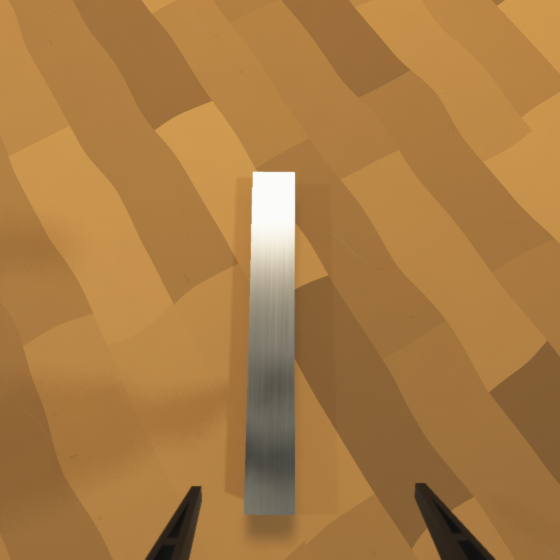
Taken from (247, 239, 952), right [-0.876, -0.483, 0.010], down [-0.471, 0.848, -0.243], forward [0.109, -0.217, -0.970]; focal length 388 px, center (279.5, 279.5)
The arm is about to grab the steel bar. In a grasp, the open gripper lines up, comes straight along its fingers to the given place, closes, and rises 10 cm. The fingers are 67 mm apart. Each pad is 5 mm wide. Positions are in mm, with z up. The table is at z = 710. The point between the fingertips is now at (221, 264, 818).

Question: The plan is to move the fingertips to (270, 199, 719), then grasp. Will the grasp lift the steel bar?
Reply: Yes

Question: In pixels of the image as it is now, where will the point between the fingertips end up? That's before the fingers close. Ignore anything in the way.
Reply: (273, 300)

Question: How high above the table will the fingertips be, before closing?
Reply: 9 mm
